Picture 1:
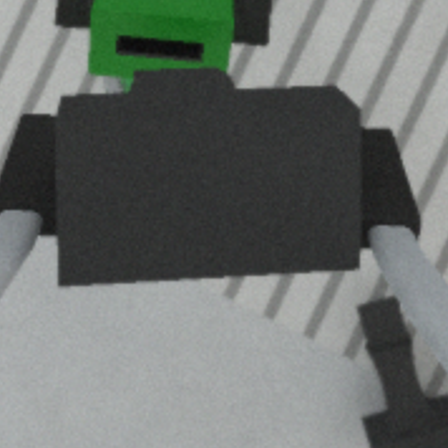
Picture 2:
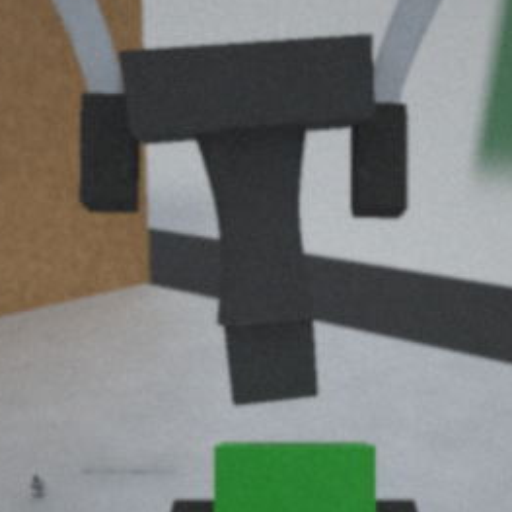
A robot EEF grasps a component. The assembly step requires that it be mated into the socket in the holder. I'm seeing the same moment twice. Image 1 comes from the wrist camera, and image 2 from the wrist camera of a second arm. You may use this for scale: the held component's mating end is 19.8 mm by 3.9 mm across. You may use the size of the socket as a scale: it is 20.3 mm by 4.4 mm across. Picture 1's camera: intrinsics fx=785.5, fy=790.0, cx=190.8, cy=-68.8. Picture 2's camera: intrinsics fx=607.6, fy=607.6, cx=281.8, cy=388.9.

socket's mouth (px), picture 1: [159, 48]
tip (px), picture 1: [175, 76]
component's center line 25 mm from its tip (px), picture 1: [184, 106]
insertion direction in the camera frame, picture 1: [0.02, -0.41, 0.91]
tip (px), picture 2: [275, 398]
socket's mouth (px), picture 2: [294, 444]
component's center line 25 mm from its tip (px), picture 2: [265, 291]
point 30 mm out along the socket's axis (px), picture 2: [294, 314]
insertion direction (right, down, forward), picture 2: [0.00, 1.00, -0.04]
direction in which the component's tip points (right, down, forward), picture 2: [0.08, 0.94, 0.32]
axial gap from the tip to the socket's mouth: 10.5 mm
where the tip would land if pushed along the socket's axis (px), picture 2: [275, 444]
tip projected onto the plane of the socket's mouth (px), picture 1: [177, 51]

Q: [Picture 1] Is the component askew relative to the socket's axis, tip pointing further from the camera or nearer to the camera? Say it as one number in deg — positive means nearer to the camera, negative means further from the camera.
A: -21

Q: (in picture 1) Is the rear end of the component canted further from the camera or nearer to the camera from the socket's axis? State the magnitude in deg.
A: 21° nearer

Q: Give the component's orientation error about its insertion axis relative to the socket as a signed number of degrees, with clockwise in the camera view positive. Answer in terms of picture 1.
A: -5°

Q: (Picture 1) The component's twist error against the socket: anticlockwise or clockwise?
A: The twist error is anticlockwise.

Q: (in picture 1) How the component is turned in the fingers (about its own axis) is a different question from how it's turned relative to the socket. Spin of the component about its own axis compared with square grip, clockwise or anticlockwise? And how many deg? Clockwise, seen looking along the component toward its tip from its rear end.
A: 3° anticlockwise

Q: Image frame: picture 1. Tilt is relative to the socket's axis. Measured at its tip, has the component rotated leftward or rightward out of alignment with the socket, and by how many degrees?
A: Leftward, 5°

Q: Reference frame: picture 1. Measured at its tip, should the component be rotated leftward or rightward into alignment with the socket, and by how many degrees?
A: Rightward, 5°

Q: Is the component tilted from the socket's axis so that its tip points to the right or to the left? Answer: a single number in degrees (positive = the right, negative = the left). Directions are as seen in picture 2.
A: 5

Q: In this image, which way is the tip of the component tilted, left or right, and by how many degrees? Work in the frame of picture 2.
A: Right, 5 degrees
